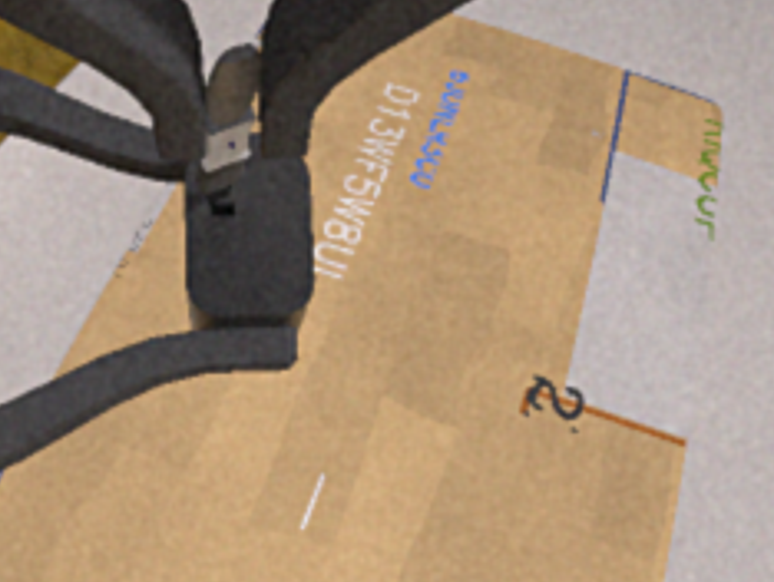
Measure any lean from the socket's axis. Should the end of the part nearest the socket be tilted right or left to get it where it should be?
right
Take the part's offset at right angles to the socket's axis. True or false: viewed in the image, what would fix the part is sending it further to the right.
True
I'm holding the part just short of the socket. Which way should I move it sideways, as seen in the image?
Right.
